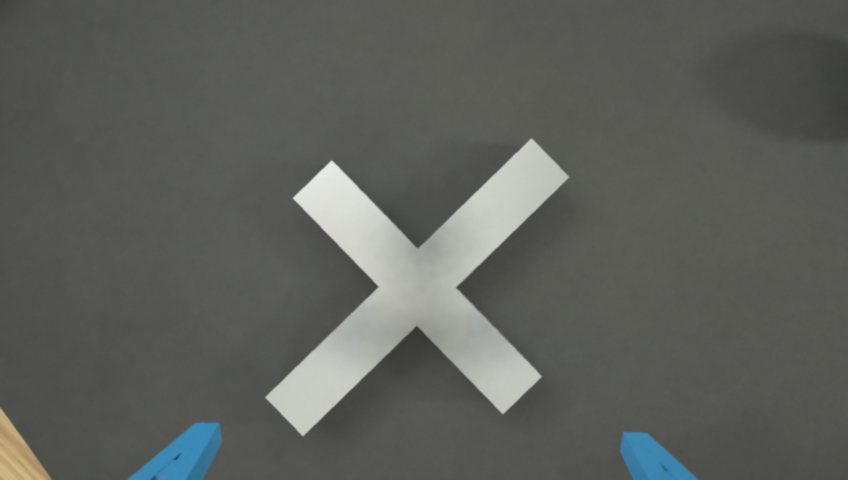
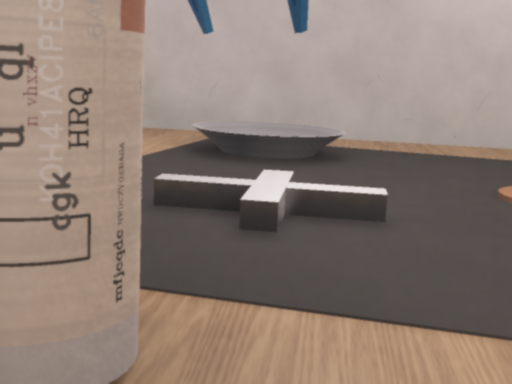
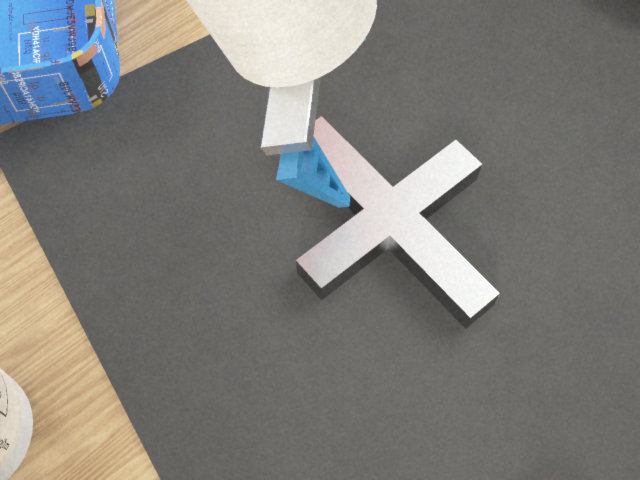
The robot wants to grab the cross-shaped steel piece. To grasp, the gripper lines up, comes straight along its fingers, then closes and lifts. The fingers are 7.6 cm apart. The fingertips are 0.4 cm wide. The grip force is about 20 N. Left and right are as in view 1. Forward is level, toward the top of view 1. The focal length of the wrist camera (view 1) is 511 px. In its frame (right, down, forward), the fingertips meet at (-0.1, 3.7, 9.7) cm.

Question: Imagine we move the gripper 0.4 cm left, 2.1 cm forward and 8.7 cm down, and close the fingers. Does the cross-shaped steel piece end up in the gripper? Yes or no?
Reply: Yes
